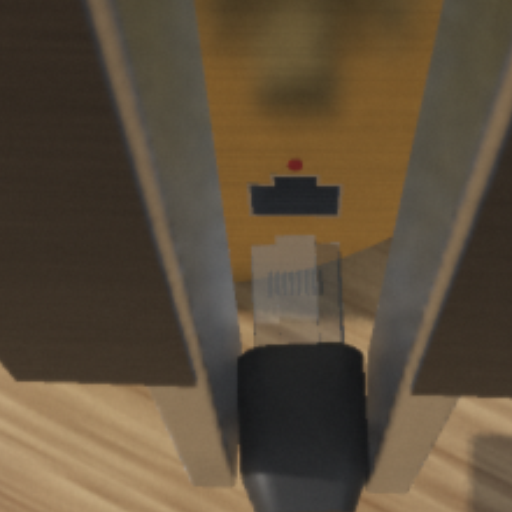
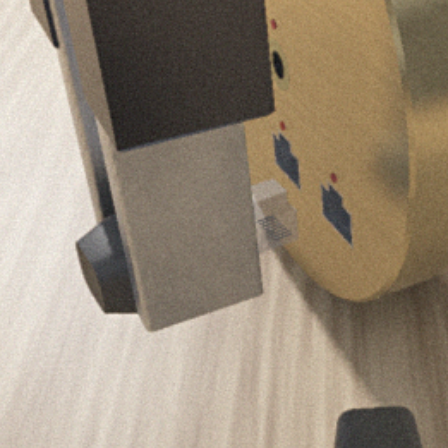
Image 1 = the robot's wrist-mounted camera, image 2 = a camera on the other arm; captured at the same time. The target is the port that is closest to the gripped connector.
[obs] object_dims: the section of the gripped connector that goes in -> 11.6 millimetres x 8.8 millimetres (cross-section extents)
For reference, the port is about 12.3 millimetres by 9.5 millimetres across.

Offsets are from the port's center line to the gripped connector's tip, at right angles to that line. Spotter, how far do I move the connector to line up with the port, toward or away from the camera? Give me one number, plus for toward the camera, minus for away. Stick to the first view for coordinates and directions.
-5.2 mm

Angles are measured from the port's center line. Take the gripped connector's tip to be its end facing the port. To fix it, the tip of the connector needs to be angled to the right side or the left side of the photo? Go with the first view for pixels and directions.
It needs to be angled to the right side.
